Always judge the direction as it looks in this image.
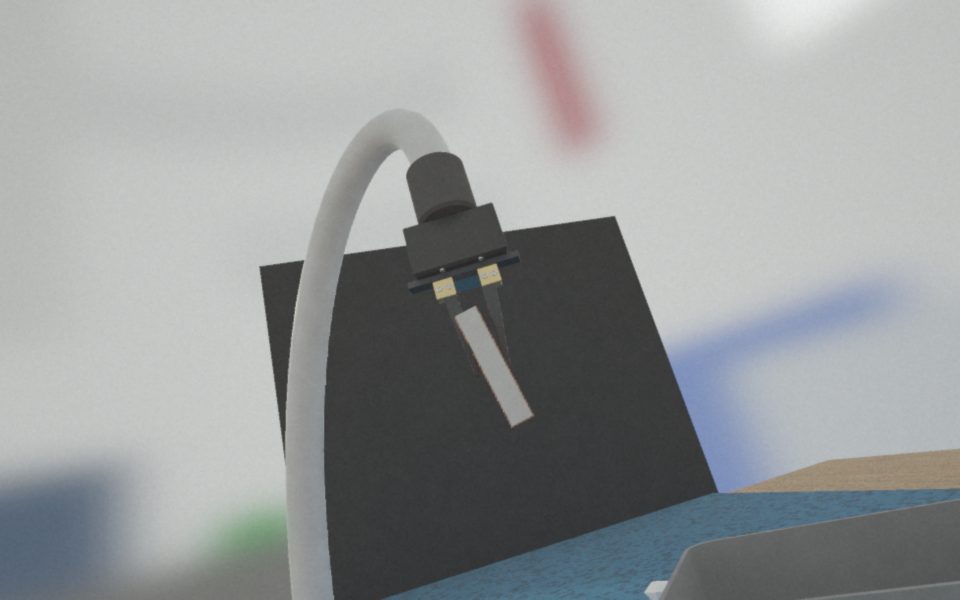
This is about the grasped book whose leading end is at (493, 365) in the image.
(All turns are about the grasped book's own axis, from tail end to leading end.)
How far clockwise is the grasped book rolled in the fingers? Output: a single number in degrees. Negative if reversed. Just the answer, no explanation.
-11.1
